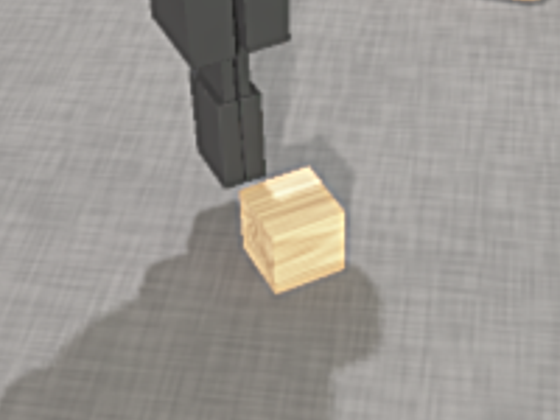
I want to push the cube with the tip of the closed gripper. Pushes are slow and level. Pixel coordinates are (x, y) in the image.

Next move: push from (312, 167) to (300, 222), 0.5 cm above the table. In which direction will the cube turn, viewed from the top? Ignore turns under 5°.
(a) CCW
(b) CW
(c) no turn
b
